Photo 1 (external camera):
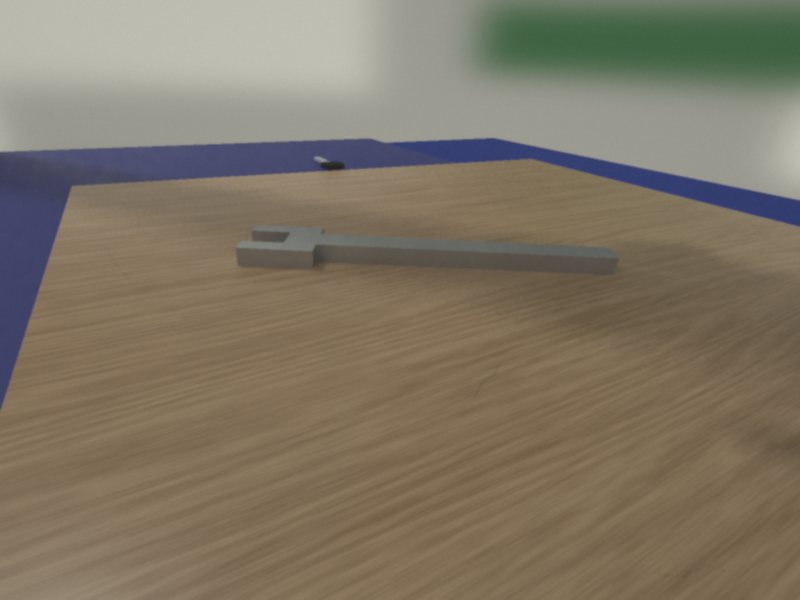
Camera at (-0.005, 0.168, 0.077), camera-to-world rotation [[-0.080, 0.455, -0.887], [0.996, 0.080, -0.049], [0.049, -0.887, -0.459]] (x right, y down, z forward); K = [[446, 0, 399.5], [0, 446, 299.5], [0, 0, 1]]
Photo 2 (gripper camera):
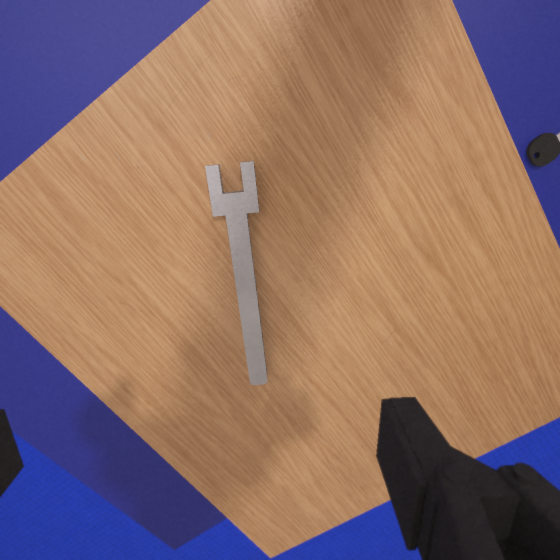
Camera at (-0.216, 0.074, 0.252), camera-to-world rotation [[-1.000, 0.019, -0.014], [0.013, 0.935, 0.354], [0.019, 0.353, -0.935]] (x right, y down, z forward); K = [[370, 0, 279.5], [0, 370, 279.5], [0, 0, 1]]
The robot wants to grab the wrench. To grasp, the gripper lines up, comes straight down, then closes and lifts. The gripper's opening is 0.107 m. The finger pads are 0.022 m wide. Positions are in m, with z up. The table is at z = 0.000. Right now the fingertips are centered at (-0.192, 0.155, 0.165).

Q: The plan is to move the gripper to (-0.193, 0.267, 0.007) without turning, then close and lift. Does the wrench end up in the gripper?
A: No.

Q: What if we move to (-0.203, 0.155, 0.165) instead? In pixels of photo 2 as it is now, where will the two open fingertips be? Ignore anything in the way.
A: (51, 436) and (413, 426)

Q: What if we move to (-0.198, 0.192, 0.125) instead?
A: (111, 436) and (360, 429)

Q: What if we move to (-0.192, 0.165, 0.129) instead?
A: (81, 390) and (352, 383)
